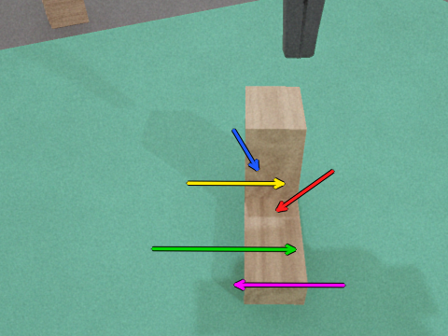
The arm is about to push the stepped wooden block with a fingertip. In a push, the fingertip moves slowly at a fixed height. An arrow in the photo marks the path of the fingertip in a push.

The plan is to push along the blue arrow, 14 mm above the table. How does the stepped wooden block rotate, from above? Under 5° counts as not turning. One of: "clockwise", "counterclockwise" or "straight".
straight

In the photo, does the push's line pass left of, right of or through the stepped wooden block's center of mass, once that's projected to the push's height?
Through it

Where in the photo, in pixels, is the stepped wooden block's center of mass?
(271, 178)

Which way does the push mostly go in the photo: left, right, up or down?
down

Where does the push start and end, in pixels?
From (233, 130) to (257, 169)
